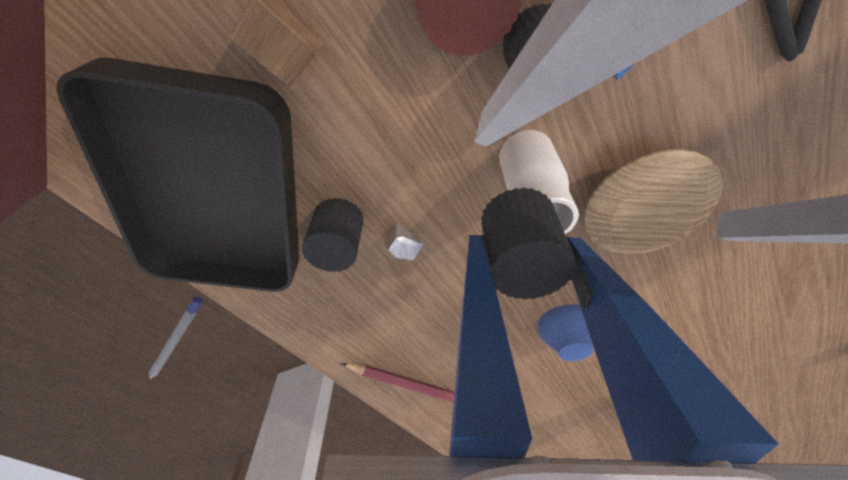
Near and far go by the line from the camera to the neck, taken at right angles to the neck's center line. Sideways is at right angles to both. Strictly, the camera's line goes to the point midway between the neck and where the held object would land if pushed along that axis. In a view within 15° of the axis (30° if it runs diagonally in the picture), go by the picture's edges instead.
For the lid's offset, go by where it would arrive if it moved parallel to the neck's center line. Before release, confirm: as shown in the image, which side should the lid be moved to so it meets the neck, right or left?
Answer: Right
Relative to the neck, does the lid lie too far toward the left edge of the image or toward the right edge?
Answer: It lies too far toward the left edge.
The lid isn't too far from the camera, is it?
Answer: No, it isn't.
